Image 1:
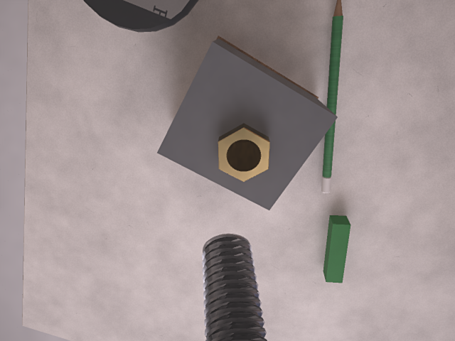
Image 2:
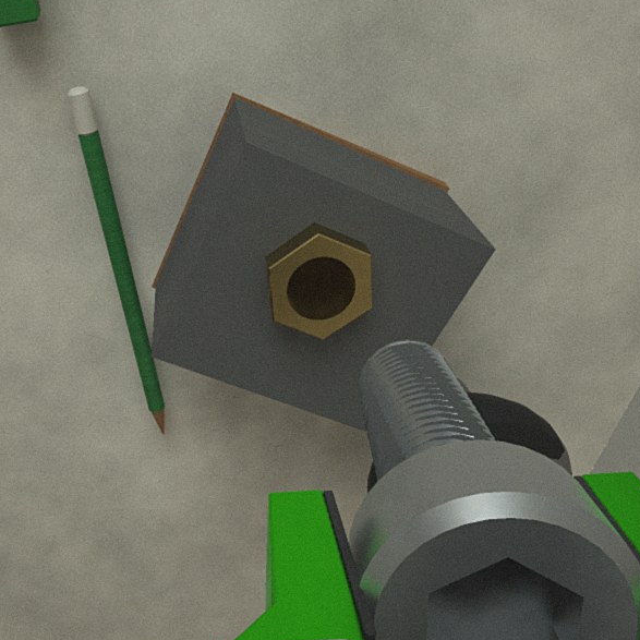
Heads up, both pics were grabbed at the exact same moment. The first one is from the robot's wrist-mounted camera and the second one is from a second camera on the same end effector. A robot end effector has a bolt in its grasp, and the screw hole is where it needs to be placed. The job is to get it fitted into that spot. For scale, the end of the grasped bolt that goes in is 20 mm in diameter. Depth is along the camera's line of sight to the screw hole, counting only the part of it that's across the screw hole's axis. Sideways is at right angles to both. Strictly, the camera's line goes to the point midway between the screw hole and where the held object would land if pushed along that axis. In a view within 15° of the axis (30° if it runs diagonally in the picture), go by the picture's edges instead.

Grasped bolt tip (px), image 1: (226, 247)
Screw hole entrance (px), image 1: (243, 155)
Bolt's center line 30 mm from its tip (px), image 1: (234, 324)
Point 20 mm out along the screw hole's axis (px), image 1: (244, 169)
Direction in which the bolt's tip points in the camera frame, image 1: [-0.09, -0.64, 0.76]
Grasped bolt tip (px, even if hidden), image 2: (404, 382)
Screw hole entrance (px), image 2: (321, 289)
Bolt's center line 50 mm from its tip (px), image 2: (440, 474)
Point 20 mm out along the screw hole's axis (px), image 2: (331, 319)
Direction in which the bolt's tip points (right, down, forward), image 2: [0.13, -0.33, 0.94]
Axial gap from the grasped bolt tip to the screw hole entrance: 72.4 mm
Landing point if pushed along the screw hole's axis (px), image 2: (345, 252)
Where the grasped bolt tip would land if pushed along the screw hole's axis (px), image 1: (231, 172)

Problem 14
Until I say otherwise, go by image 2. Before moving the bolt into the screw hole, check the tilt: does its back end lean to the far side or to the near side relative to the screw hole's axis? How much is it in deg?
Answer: Near side, 17 degrees

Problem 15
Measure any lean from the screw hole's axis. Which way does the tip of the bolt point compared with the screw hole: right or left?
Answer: Right

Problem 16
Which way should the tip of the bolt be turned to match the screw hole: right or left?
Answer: Left

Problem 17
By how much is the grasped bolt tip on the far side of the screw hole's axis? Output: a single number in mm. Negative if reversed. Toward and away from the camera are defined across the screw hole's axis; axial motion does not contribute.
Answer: -7.8

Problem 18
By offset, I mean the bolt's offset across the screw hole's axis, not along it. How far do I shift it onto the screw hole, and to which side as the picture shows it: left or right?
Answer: 10.5 mm to the left

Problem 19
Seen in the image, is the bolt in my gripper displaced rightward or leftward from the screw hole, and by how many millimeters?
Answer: Rightward, 10.5 mm

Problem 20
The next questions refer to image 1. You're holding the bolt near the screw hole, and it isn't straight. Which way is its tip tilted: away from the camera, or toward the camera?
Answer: toward
